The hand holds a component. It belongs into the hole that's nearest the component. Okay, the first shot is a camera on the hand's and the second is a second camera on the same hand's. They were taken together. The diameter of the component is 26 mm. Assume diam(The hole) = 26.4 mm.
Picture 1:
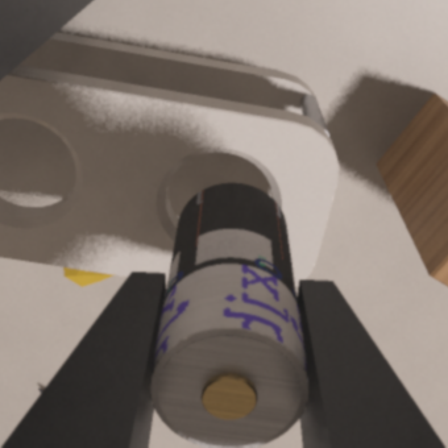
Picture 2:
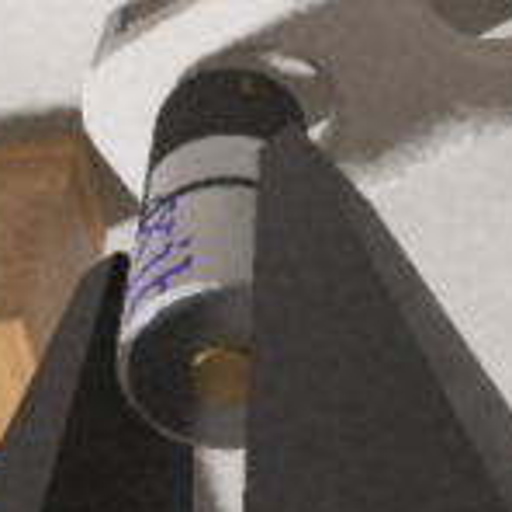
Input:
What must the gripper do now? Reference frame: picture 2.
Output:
Shift the component 5 mm to the right and 1 mm further from the camera. Then guide it straight in.

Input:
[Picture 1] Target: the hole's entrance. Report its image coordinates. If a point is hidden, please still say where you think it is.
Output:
(219, 205)

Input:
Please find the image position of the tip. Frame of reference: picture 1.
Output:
(232, 230)

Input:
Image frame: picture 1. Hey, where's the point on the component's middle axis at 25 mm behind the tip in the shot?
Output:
(231, 297)

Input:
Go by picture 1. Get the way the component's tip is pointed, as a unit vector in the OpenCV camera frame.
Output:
[0.01, -0.37, 0.93]

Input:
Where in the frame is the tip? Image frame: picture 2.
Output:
(230, 135)

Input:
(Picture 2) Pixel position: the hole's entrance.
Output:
(259, 123)

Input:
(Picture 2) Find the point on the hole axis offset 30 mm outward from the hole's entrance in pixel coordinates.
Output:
(265, 236)

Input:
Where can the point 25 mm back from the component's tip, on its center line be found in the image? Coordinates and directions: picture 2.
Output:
(229, 231)

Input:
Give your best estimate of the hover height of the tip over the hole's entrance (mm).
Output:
5

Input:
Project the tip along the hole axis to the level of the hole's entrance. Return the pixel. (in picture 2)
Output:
(230, 120)

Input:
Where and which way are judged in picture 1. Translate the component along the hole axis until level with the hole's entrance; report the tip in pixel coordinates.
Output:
(232, 220)
